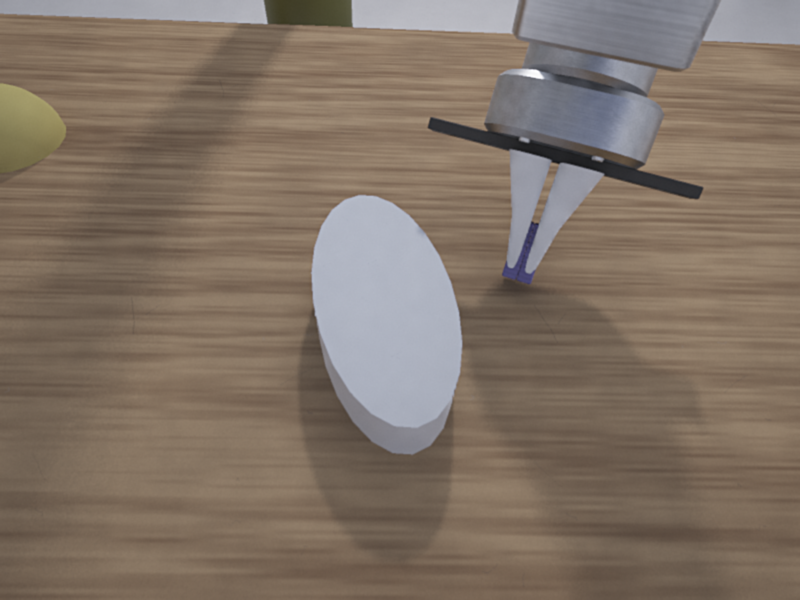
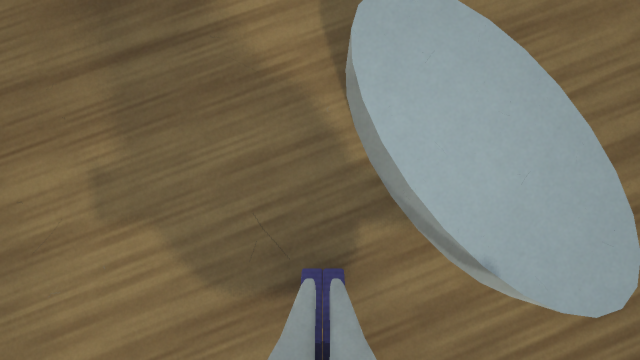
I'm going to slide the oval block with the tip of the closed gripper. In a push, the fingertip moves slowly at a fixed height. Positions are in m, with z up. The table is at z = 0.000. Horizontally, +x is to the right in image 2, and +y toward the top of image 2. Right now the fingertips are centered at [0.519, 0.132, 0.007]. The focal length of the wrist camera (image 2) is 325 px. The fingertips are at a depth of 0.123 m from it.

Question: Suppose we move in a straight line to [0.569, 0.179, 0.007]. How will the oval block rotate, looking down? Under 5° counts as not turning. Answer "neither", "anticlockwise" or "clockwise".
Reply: neither

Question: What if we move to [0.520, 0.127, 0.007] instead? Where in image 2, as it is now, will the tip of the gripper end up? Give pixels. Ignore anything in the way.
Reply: [324, 298]

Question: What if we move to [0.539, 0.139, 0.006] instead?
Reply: [373, 263]
